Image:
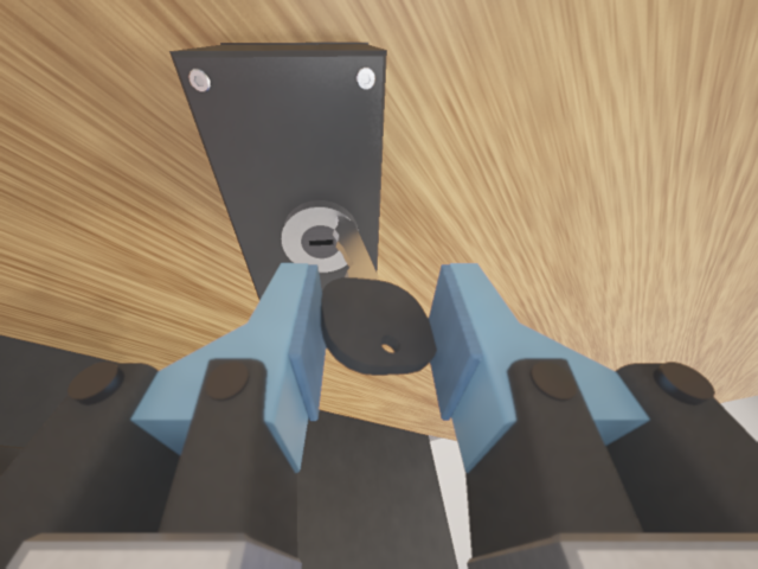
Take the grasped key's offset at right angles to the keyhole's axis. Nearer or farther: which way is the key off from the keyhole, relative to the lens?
Nearer

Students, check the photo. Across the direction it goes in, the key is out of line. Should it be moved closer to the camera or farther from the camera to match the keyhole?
Farther

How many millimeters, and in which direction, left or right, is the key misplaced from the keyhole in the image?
6.3 mm, right

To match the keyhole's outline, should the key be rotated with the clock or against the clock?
against

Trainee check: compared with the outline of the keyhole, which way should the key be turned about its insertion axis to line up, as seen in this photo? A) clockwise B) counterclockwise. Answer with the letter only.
B

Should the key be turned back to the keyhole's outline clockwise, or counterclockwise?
counterclockwise

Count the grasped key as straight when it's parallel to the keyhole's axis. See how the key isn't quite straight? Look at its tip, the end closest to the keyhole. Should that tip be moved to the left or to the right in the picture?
Right

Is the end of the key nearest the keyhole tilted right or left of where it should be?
left

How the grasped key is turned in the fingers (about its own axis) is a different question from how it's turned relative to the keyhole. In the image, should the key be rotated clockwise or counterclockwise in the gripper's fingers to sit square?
counterclockwise
